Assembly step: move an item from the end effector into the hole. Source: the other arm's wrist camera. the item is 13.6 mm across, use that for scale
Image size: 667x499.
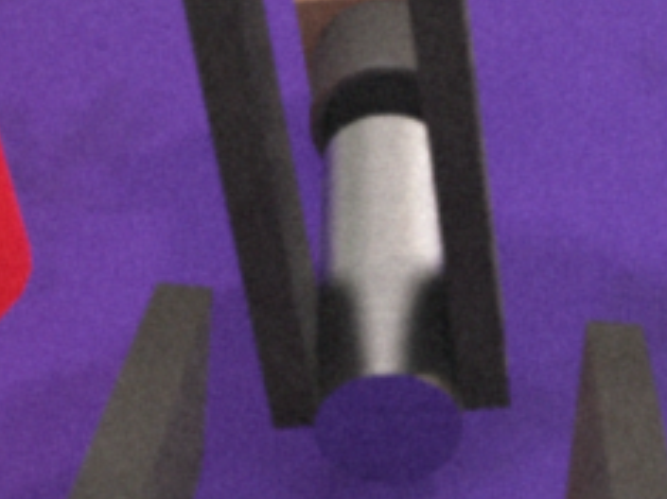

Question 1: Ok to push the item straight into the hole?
Yes. It's lined up and straight, so slide it straight in.
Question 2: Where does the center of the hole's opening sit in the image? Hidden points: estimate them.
[387, 128]
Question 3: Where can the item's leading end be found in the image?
[386, 169]
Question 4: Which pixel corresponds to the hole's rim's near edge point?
[387, 73]
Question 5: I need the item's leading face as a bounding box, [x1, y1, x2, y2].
[321, 115, 450, 220]
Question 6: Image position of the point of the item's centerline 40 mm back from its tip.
[388, 424]
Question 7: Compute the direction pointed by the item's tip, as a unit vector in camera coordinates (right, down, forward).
[-0.02, -0.64, 0.77]
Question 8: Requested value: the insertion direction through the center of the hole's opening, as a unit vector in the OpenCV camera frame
[-0.02, -0.64, 0.77]
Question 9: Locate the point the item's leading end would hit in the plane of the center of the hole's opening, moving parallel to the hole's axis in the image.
[386, 129]
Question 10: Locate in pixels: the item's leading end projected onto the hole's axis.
[388, 168]
